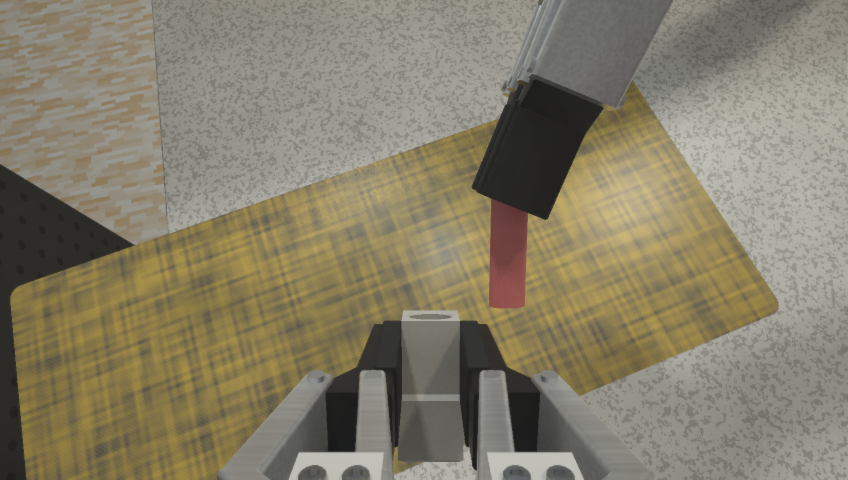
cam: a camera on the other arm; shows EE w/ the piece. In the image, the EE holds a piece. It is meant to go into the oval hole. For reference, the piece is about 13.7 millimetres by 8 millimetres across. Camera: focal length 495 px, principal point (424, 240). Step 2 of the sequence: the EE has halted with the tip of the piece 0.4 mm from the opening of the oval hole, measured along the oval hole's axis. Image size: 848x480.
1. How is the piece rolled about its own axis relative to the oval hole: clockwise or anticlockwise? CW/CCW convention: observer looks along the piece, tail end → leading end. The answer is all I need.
anticlockwise
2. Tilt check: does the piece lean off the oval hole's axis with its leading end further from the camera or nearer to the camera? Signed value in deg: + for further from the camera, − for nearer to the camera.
+4
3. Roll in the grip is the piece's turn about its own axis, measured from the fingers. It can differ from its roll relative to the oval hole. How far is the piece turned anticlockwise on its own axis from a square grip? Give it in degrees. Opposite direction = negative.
+5
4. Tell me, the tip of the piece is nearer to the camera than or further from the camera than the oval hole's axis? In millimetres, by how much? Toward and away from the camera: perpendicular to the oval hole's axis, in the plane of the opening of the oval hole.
further, 15 mm
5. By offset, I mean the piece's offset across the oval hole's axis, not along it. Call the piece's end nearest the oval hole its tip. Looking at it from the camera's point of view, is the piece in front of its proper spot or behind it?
behind
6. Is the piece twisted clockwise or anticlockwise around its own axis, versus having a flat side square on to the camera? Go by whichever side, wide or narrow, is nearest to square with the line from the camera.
anticlockwise
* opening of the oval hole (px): (430, 315)
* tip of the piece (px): (506, 305)
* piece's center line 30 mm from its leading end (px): (509, 226)
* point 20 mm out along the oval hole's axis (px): (430, 259)
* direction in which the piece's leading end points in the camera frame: [0.00, 0.98, 0.18]
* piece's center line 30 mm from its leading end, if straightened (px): (508, 225)
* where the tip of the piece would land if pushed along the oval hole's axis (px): (506, 306)
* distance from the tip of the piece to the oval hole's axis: 32 mm
